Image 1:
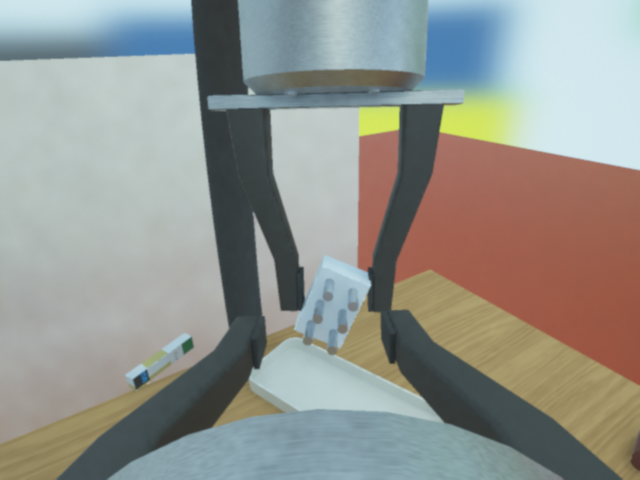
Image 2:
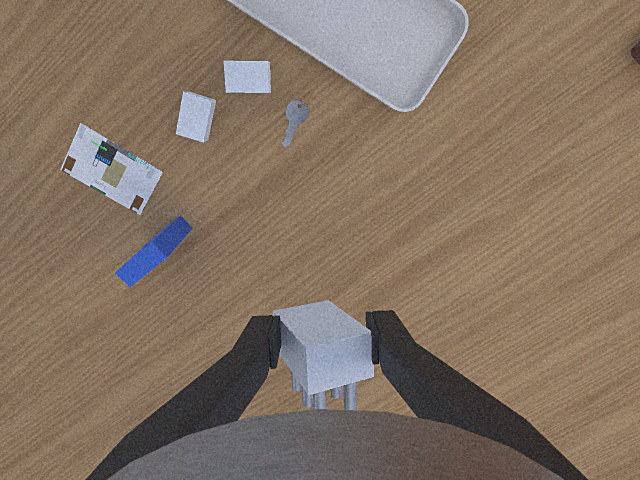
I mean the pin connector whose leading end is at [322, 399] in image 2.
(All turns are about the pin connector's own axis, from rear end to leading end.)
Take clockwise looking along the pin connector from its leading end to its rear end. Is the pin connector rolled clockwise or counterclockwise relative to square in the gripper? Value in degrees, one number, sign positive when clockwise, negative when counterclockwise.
23

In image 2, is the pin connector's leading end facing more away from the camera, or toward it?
Away

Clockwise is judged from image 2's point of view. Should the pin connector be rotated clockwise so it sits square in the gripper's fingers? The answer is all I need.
Yes
